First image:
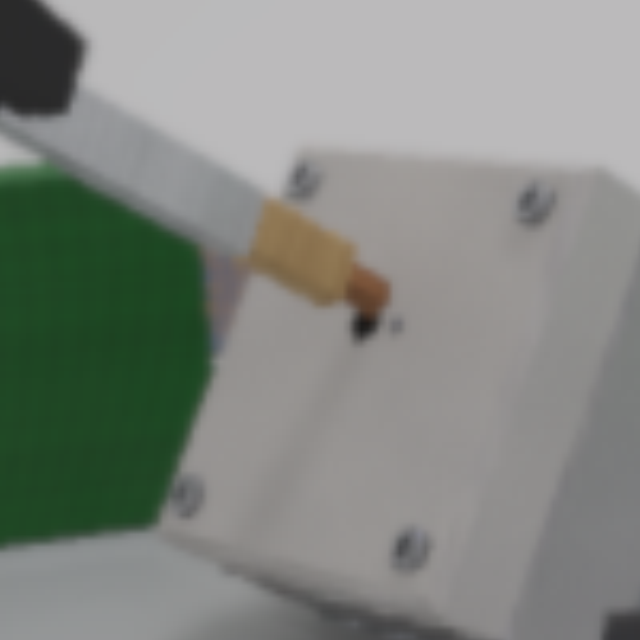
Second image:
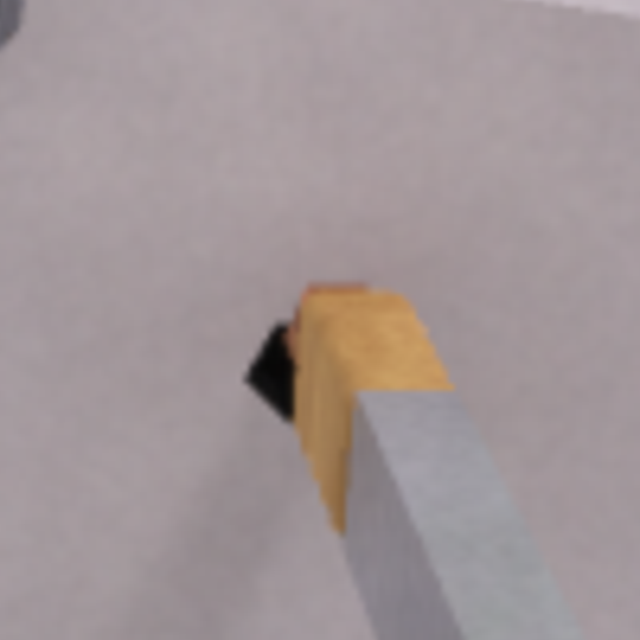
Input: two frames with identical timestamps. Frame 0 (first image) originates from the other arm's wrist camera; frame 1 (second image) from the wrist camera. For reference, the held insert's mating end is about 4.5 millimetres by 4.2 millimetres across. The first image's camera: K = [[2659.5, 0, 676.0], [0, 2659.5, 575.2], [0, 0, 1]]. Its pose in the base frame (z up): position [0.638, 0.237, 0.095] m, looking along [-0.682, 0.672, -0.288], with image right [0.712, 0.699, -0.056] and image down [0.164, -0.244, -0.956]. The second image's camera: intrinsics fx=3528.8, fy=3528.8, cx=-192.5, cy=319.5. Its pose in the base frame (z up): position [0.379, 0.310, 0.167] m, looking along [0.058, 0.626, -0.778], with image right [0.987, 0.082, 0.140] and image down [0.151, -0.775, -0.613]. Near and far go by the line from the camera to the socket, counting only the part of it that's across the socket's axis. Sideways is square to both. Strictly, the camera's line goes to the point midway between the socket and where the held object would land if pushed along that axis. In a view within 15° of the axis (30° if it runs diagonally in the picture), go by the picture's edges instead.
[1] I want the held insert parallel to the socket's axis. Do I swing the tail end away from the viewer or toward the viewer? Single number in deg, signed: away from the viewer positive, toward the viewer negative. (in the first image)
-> -1

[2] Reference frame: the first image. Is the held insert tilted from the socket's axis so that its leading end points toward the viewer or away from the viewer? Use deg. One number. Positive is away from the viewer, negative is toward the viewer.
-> -1

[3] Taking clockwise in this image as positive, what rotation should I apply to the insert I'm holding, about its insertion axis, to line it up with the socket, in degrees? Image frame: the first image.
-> +8°

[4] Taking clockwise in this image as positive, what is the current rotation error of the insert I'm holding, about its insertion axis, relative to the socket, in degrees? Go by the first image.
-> -8°

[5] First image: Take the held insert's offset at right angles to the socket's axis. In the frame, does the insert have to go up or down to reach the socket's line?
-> It has to go down in the frame.

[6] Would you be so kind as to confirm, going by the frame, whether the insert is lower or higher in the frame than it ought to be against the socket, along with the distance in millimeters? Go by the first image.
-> Higher, 3 mm

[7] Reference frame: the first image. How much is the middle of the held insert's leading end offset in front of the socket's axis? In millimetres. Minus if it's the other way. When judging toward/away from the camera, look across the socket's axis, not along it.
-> 0
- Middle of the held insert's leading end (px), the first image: (378, 298)
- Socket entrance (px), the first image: (365, 321)
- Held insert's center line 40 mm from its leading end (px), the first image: (90, 138)
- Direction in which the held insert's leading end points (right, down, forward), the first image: [0.62, 0.32, 0.71]
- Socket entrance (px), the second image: (300, 371)
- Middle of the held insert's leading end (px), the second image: (333, 322)
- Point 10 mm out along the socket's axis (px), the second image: (331, 449)
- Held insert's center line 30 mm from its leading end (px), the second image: (442, 568)
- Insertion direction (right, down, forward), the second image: [-0.01, -0.33, 0.94]
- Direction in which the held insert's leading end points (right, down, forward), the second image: [0.00, -0.31, 0.95]
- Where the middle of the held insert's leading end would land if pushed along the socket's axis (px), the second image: (332, 321)
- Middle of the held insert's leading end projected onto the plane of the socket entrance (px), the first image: (379, 299)
